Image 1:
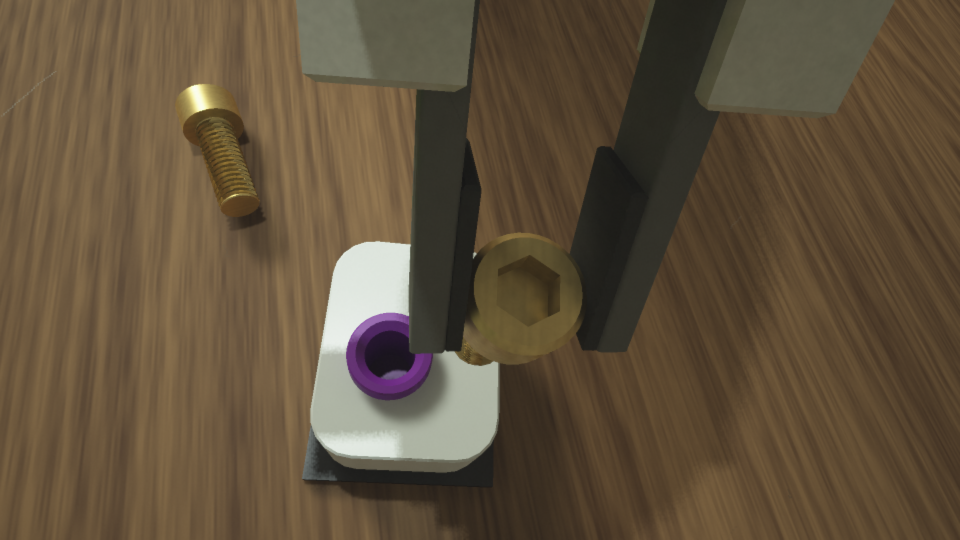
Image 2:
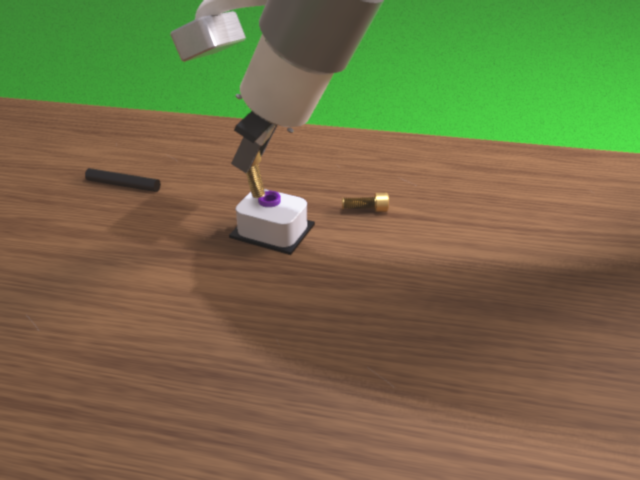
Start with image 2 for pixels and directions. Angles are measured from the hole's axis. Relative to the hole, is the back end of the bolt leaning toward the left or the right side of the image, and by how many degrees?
Toward the left side, 8 degrees

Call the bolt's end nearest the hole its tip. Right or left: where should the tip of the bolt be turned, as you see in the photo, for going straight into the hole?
left

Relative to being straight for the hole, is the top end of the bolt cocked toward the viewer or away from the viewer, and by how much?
Away from the viewer, 3°

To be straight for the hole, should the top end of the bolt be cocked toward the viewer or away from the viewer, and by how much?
Toward the viewer, 3°

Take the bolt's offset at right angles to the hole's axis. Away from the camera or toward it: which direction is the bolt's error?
Toward the camera.

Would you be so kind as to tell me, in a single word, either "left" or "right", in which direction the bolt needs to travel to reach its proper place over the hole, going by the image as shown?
right

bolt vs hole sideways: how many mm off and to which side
9.5 mm, left

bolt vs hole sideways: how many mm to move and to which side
9.5 mm, right
